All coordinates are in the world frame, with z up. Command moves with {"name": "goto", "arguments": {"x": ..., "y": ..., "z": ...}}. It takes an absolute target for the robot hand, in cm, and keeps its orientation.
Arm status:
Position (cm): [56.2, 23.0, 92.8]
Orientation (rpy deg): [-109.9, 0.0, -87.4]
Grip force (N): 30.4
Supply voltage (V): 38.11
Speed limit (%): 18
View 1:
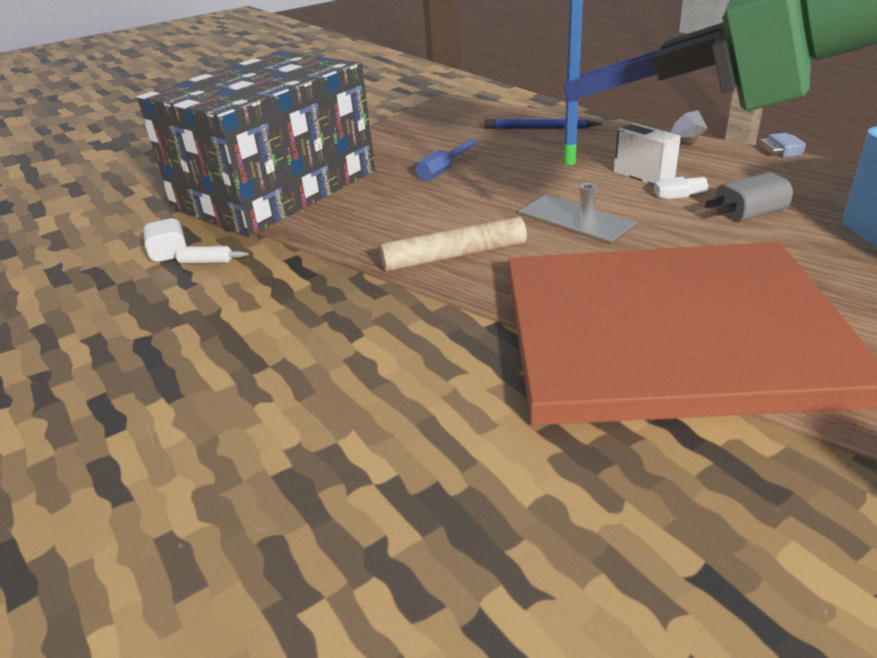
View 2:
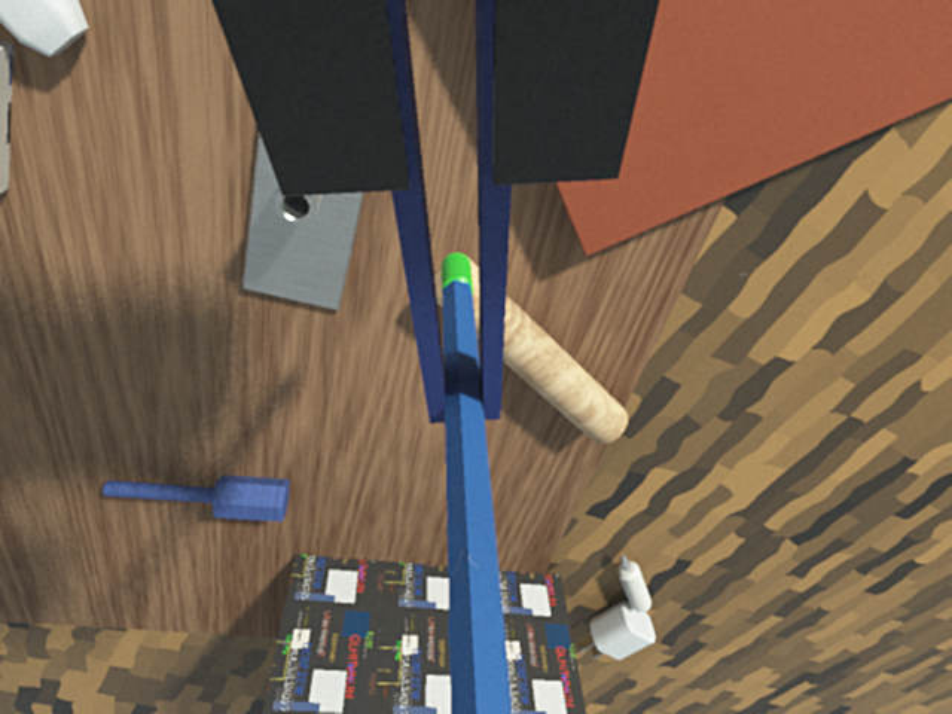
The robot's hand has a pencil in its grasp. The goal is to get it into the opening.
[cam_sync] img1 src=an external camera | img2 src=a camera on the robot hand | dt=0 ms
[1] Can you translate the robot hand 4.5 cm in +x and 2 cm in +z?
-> {"name": "goto", "arguments": {"x": 60.7, "y": 23.0, "z": 94.8}}
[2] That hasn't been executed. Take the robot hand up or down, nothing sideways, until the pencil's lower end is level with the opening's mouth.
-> {"name": "goto", "arguments": {"x": 56.2, "y": 23.0, "z": 89.4}}
